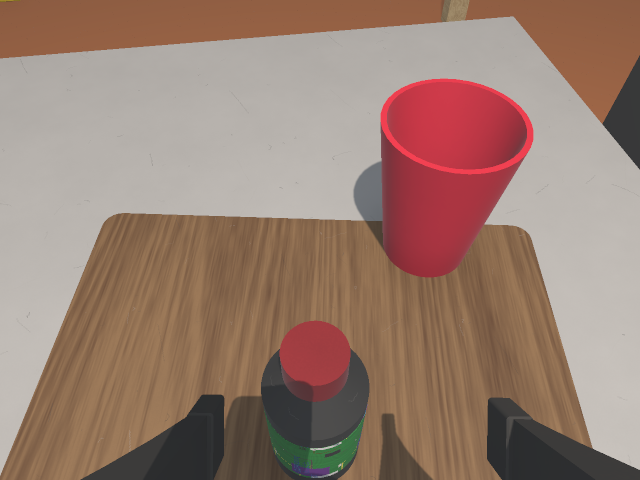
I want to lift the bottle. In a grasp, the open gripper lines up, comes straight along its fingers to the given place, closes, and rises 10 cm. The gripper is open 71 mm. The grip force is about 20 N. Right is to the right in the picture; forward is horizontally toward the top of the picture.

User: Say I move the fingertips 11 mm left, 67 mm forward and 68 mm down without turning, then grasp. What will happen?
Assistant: It's held firmly, and lifts cleanly.

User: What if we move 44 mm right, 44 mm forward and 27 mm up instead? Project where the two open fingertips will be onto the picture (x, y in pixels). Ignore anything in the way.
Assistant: (382, 237) and (633, 240)

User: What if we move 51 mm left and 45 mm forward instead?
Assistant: (84, 285) and (301, 288)
